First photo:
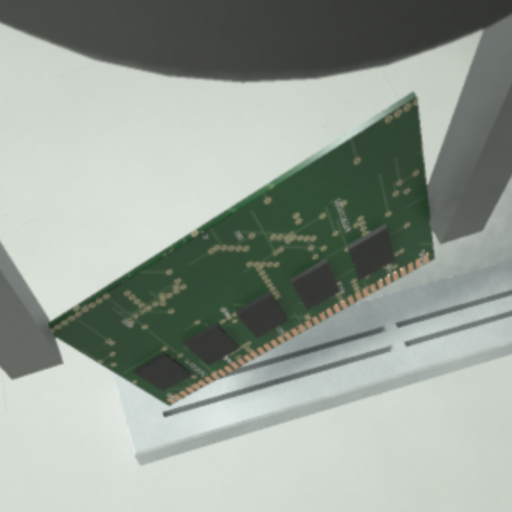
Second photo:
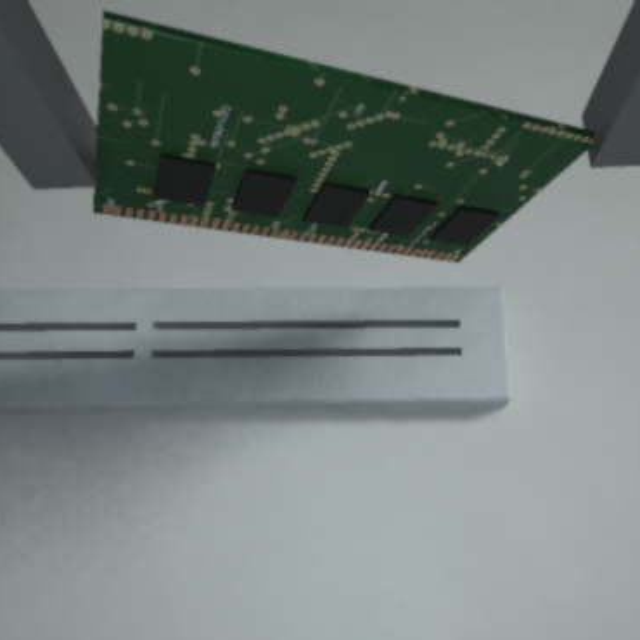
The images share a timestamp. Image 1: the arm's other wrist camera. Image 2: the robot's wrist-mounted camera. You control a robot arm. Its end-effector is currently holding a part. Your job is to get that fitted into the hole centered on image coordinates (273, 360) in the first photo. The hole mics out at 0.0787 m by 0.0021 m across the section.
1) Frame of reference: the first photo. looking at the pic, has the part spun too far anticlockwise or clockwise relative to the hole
anticlockwise
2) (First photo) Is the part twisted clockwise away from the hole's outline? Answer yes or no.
No
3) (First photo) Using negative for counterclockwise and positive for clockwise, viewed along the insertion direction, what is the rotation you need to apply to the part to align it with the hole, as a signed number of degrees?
+3°
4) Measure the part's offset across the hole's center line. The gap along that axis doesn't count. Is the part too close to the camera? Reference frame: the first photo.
Yes.
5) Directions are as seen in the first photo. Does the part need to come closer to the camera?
No.
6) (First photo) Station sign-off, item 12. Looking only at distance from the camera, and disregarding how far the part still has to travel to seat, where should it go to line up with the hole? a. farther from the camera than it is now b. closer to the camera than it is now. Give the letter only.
a
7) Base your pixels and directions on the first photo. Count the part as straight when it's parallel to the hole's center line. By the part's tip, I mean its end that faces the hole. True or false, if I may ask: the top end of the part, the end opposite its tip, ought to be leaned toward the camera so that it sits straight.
False
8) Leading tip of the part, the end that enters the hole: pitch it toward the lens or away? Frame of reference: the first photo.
Toward the lens
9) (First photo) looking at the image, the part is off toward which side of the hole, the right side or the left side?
the right side
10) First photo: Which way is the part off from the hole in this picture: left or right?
right
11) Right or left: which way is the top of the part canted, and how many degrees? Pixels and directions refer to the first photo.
Left, 19 degrees
